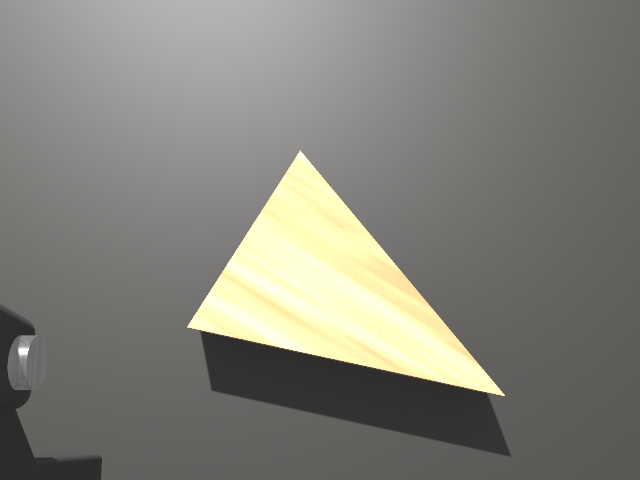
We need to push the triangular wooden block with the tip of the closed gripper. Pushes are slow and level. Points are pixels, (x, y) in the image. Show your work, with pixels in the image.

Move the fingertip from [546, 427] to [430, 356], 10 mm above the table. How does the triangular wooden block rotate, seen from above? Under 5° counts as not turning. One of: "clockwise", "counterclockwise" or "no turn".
Center of mass: [329, 292]
The line of the push goes through the center of mass.
That leaves almost no lever to turn it.
Answer: no turn
